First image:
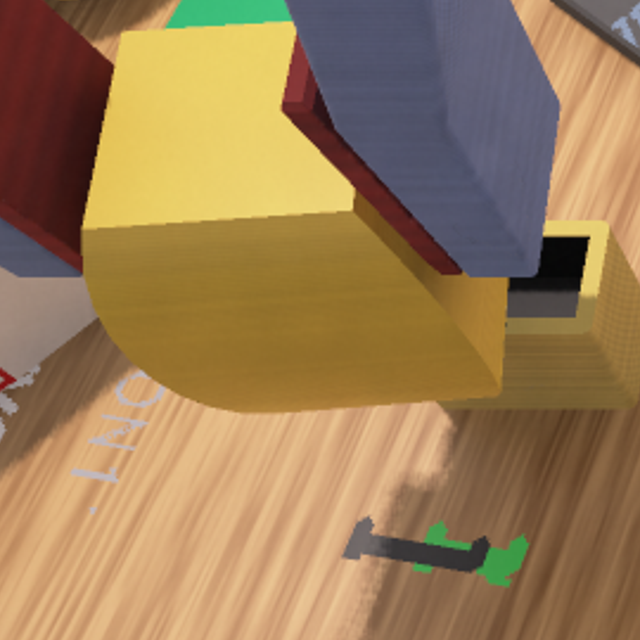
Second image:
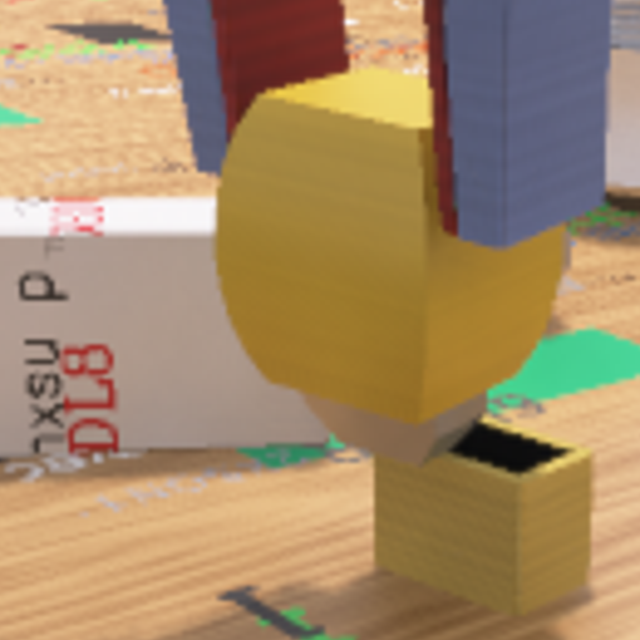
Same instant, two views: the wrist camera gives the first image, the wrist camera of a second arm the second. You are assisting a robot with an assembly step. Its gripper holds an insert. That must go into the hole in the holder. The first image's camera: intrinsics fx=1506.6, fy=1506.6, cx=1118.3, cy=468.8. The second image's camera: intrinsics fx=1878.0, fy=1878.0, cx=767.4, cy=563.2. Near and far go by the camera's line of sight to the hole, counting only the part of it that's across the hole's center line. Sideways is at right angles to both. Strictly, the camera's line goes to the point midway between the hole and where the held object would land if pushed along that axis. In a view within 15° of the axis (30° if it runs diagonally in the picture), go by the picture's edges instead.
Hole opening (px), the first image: (493, 276)
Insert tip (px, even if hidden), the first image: (430, 358)
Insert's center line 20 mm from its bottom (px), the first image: (345, 255)
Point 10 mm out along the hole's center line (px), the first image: (456, 222)
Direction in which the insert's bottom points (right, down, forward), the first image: [-0.03, 0.41, 0.91]
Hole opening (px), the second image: (483, 442)
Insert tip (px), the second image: (394, 446)
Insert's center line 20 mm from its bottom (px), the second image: (394, 279)
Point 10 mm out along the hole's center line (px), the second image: (484, 362)
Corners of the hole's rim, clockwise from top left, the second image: (392, 433), (451, 412), (575, 451), (518, 475)
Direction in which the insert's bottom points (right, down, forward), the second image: [-0.09, 0.89, 0.44]
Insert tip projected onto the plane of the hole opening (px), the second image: (394, 458)
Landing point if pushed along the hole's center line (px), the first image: (436, 365)

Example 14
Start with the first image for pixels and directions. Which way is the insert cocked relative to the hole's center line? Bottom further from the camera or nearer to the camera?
Further

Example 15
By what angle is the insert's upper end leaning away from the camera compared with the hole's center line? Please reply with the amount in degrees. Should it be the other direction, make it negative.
-2

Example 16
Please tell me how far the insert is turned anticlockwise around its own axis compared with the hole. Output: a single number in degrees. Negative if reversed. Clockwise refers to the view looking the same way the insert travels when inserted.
6

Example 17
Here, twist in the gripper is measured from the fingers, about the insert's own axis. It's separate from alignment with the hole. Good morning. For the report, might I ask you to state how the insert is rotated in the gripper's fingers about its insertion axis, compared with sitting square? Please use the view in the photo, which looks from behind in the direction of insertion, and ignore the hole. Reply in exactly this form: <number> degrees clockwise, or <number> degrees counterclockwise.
6 degrees counterclockwise

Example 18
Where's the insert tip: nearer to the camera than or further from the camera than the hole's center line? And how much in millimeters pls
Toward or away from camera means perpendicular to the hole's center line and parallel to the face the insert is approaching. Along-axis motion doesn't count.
Nearer, 6.0 mm

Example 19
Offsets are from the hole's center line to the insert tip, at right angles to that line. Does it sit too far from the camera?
No.
